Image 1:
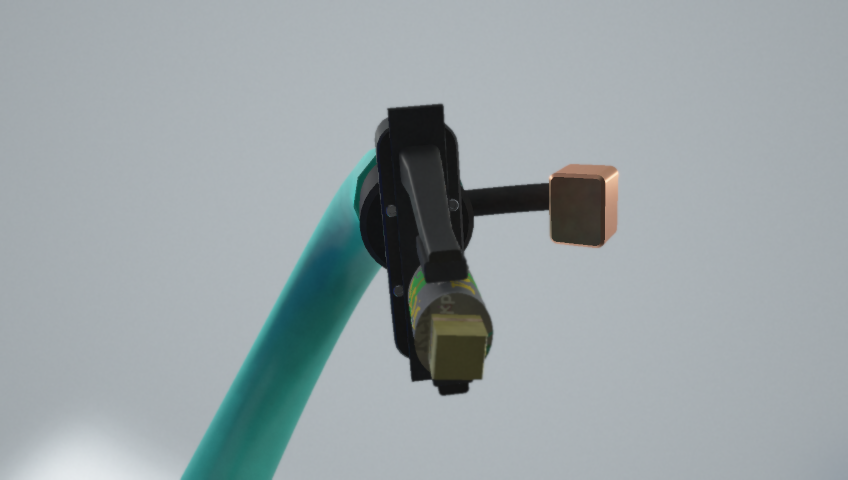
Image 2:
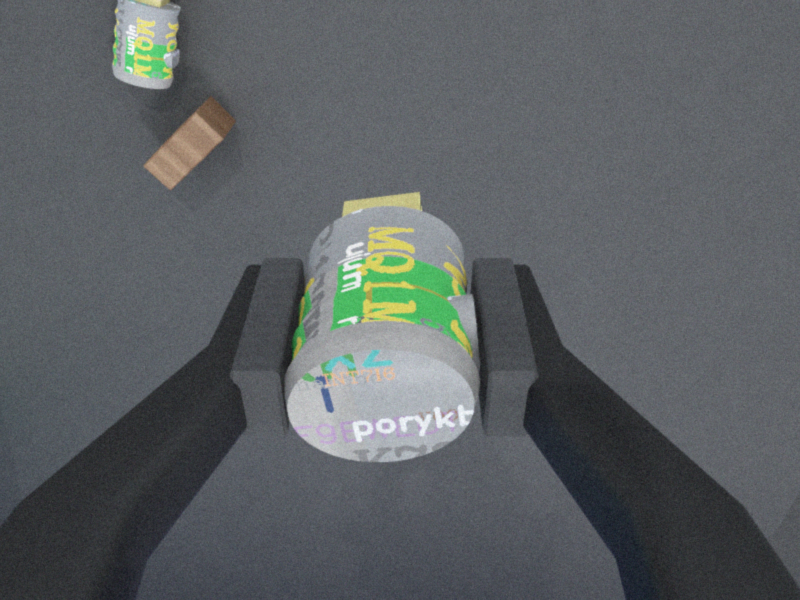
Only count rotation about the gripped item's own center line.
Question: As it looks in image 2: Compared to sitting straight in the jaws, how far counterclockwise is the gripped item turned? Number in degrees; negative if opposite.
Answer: 8

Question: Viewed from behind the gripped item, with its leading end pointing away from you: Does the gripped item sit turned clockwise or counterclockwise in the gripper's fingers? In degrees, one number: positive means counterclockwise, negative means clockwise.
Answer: 8

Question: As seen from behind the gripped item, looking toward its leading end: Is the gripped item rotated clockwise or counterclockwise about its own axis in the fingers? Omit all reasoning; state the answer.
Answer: counterclockwise

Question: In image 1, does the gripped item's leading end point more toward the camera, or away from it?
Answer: toward

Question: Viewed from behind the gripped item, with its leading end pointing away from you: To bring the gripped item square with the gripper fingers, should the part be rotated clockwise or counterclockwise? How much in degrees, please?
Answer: 8° clockwise
